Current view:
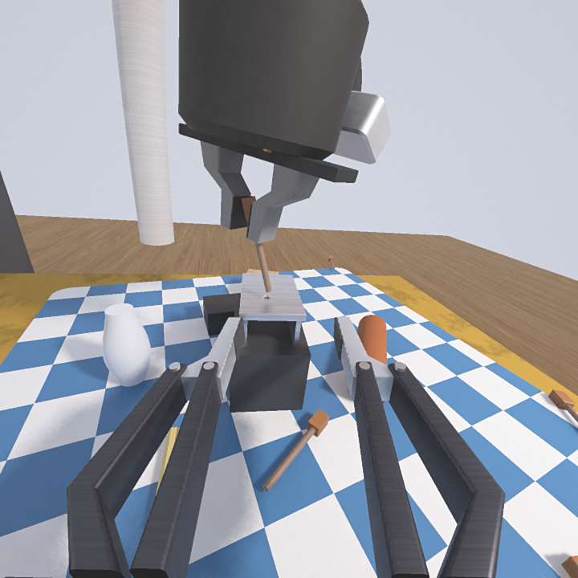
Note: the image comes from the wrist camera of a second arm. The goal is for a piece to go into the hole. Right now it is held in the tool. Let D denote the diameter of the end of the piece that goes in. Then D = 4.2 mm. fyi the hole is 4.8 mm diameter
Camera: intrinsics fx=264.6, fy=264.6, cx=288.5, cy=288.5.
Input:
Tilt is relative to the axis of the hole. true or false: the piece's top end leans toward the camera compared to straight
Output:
false

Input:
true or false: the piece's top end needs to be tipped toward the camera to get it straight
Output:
true

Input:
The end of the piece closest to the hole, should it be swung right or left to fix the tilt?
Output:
It should be swung left.

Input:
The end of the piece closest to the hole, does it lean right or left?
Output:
It leans right.
